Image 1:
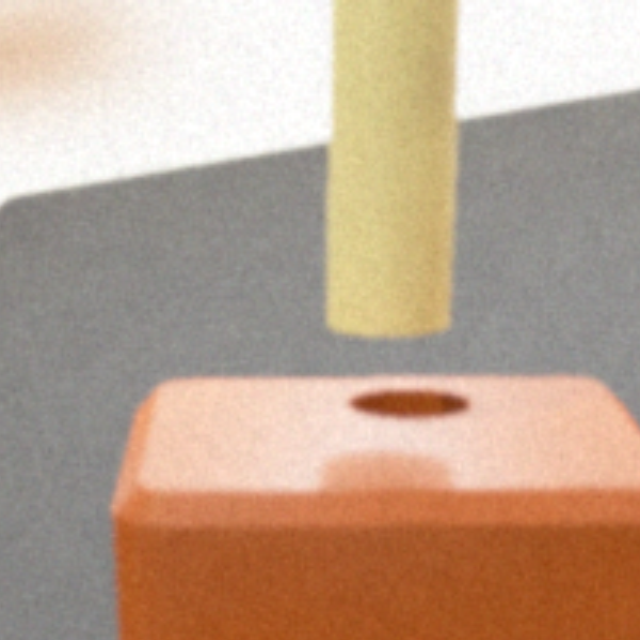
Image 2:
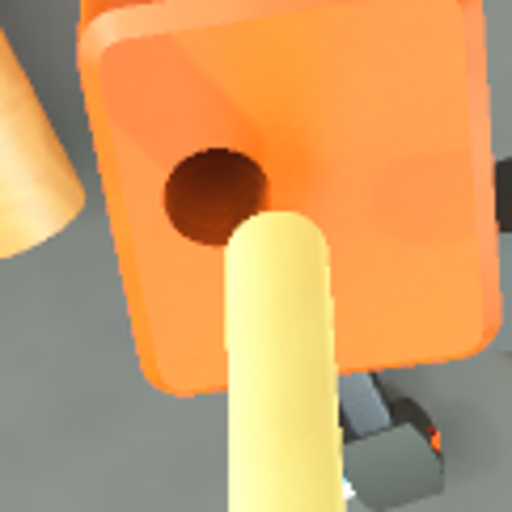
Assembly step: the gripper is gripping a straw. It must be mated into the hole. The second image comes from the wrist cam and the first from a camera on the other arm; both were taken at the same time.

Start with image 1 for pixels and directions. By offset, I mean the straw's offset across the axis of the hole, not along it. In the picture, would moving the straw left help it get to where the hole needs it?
No
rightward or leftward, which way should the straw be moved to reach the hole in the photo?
rightward
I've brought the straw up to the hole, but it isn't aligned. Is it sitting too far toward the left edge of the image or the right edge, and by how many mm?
The left edge, 1.5 mm
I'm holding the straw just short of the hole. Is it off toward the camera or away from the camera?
It's off toward the camera.
